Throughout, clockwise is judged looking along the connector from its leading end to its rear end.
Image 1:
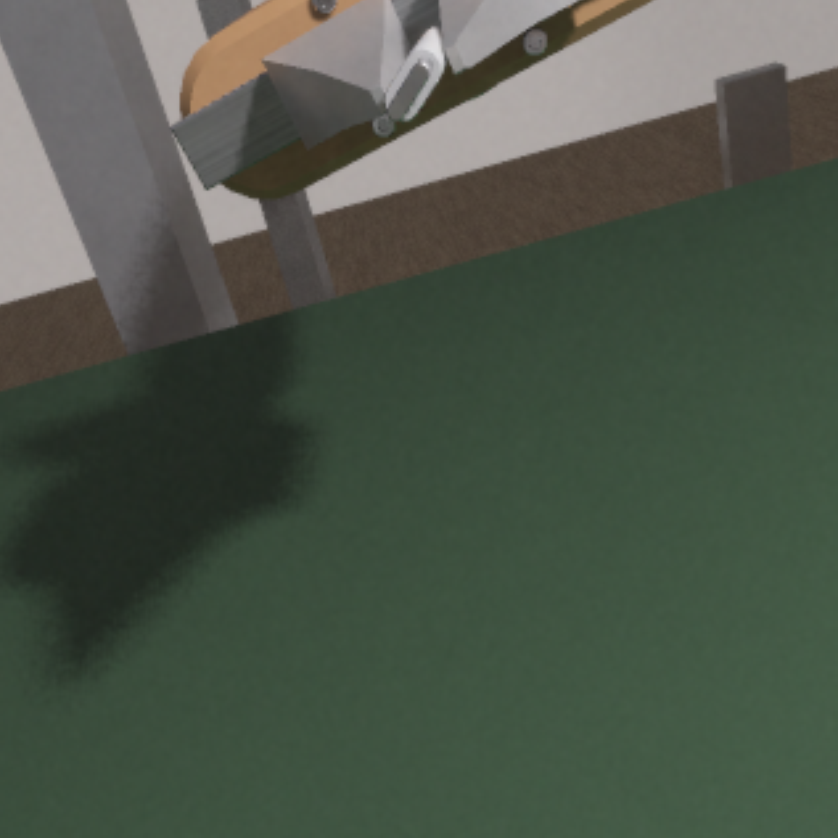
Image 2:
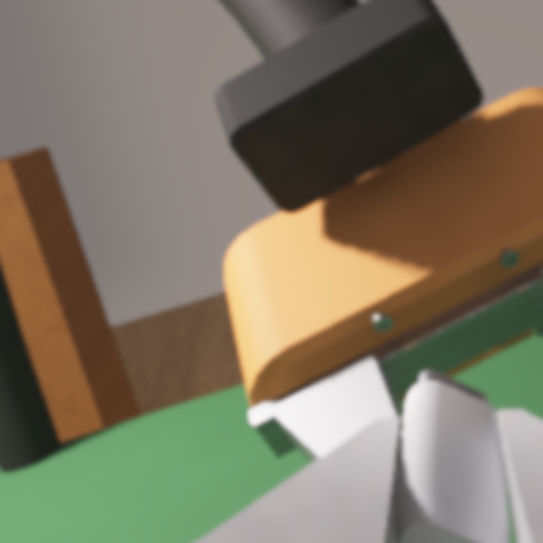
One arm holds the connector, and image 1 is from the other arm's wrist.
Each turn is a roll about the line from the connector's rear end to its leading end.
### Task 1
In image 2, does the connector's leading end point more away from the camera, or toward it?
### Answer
Away

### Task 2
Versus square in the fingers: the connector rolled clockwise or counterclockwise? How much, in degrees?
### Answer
27.8° counterclockwise

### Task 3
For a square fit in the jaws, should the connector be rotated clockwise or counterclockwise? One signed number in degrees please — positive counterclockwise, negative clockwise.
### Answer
-27.8

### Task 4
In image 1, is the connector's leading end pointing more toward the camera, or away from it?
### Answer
Toward
